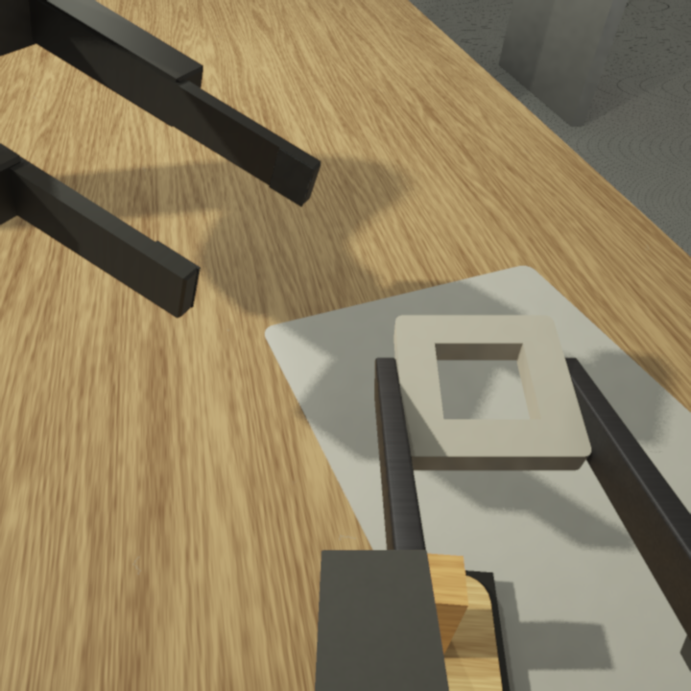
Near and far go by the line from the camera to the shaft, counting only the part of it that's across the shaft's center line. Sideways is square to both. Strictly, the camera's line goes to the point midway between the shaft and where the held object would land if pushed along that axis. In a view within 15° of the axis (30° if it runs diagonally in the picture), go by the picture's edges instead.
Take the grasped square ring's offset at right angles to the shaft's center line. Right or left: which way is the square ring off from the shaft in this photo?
It's off to the left.

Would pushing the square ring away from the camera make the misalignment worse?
Yes

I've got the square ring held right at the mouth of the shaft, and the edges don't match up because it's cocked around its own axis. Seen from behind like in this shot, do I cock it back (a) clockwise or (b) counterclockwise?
a

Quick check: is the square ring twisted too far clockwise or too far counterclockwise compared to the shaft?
counterclockwise

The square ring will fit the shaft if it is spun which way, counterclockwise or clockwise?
clockwise

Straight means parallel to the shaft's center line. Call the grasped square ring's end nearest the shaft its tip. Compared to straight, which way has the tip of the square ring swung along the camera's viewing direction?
Away from the camera
